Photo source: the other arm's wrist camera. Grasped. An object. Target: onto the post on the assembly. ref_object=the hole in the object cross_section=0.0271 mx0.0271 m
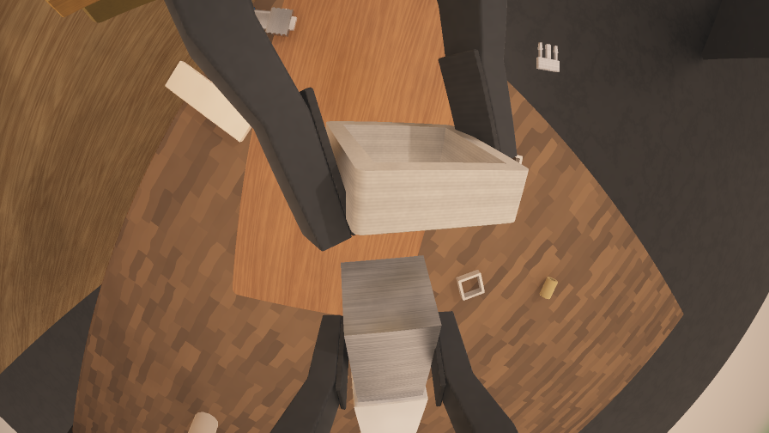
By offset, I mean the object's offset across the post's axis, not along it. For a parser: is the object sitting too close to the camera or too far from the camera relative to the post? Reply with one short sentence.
It is too far from the camera.
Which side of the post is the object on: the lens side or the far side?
the far side
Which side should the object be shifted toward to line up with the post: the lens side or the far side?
the lens side
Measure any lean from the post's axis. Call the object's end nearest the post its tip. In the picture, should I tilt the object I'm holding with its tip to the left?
No
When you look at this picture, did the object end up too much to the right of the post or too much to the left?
right
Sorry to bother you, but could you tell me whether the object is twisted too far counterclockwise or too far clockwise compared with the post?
Counterclockwise
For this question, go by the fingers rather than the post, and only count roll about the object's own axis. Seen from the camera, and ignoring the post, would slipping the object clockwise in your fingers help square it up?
No
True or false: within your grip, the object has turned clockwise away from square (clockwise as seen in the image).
True
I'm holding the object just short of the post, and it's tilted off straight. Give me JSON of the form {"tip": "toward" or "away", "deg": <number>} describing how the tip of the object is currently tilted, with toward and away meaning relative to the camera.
{"tip": "toward", "deg": 13}
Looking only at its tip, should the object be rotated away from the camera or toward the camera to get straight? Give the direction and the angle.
Away from the camera, 13°
